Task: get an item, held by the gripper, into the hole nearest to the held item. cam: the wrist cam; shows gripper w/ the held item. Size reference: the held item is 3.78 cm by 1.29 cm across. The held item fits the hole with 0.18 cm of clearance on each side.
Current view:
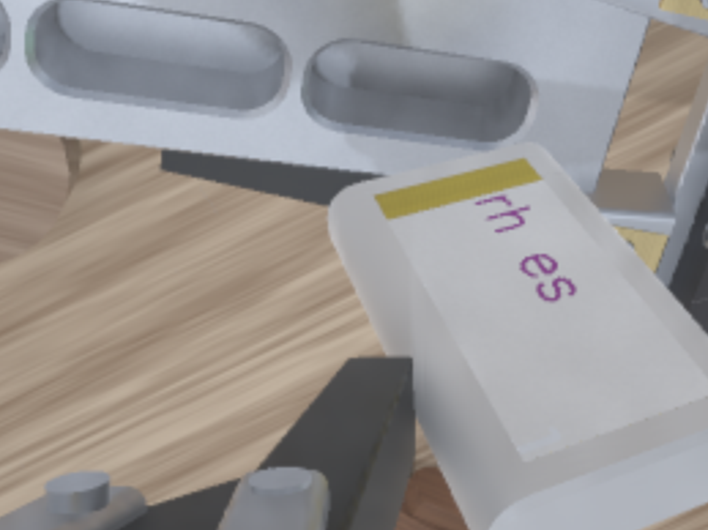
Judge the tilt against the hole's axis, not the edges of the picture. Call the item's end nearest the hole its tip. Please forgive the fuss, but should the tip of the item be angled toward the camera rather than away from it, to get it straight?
No
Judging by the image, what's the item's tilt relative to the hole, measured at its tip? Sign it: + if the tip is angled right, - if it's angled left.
-13.1°
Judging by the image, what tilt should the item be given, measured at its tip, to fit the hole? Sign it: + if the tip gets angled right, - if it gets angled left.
13.1°
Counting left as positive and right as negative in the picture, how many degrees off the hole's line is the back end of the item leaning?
-13.1°
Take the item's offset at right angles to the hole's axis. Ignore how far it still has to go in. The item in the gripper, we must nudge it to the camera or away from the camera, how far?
To the camera, 3 mm.
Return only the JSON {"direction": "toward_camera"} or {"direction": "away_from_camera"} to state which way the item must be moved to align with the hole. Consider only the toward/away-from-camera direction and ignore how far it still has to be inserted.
{"direction": "toward_camera"}
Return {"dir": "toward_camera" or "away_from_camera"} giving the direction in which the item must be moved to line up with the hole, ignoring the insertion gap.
{"dir": "toward_camera"}
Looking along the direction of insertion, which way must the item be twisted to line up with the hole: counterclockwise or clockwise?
clockwise
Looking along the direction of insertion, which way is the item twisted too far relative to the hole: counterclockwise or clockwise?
counterclockwise
